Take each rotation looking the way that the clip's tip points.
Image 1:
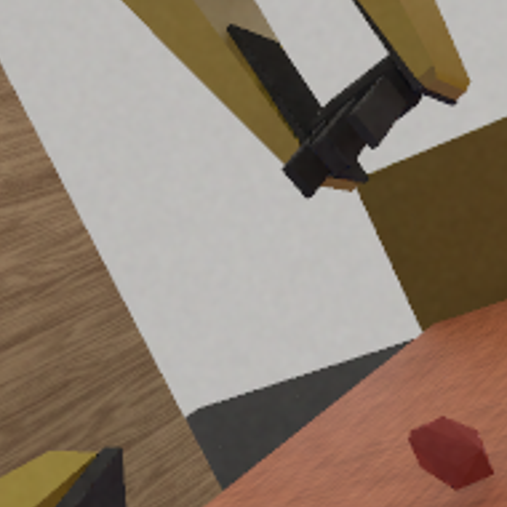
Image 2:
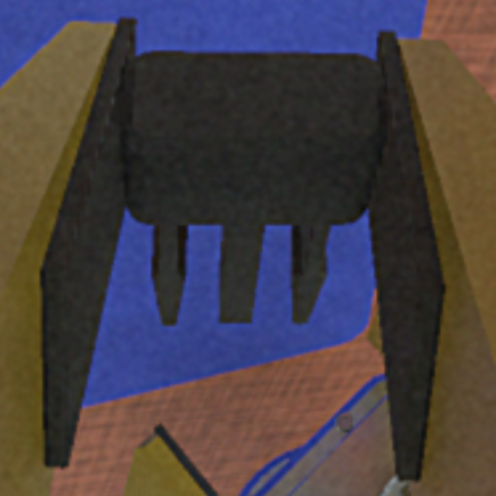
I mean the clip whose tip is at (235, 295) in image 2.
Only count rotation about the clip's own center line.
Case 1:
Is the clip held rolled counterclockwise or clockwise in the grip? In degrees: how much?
4° counterclockwise
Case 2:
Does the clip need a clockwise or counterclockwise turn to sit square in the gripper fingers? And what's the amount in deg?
4° clockwise
